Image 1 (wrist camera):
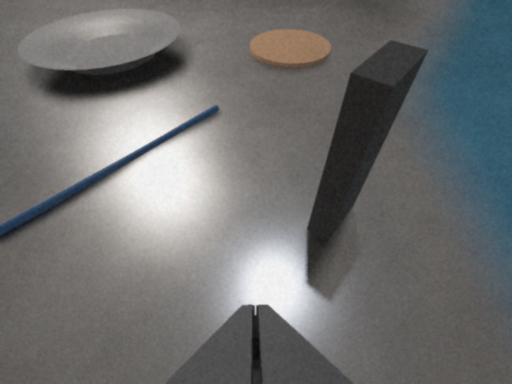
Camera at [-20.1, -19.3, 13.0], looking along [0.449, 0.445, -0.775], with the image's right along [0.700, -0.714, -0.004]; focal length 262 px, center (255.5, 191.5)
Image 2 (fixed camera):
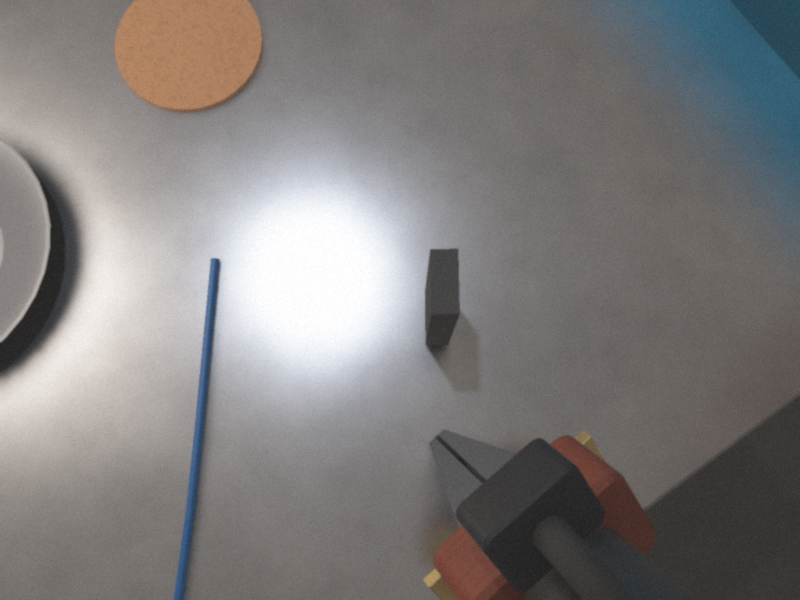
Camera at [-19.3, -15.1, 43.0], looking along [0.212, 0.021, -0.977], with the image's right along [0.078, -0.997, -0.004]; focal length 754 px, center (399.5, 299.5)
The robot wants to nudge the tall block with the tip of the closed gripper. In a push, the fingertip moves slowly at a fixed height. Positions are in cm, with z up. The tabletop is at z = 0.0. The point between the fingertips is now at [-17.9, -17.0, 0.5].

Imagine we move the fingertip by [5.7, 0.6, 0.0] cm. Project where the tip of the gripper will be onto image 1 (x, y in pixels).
[320, 227]

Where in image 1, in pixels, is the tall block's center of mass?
[352, 162]

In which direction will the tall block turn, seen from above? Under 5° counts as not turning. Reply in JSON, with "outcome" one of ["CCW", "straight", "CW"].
{"outcome": "straight"}
